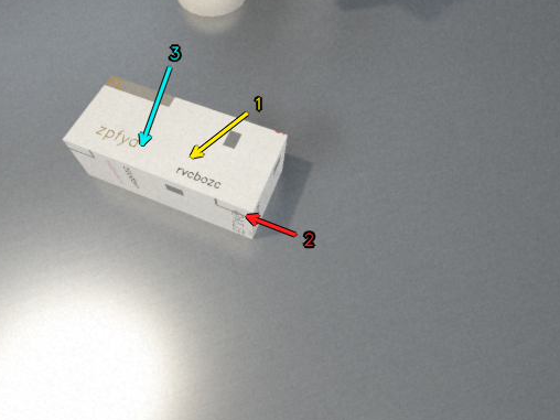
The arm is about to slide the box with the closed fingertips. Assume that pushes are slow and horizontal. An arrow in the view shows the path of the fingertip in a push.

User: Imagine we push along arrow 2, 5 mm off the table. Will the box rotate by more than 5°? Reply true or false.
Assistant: false
